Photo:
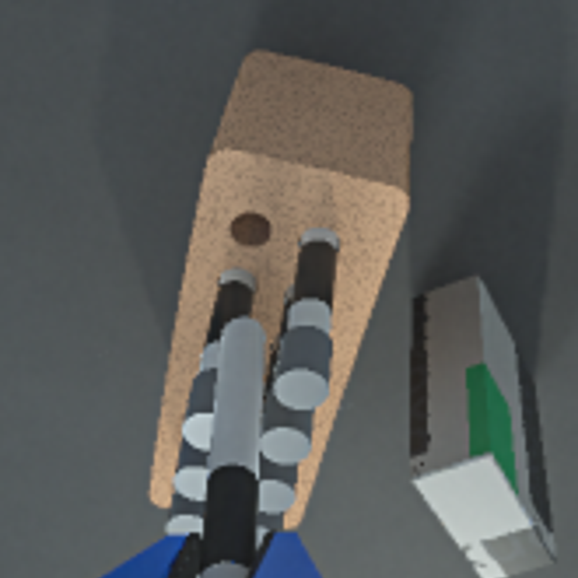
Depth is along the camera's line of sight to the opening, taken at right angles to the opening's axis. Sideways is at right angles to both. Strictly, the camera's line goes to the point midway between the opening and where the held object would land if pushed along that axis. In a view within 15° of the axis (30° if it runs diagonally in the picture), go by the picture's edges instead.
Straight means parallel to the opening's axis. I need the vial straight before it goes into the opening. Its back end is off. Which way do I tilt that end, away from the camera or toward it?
Away from the camera.
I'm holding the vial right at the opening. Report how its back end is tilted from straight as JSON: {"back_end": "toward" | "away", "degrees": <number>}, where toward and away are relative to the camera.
{"back_end": "toward", "degrees": 5}
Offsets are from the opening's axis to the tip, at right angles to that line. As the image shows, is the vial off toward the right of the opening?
Yes
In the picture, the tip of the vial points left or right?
left
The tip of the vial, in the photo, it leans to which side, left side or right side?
left
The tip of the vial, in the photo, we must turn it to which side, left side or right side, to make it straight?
right
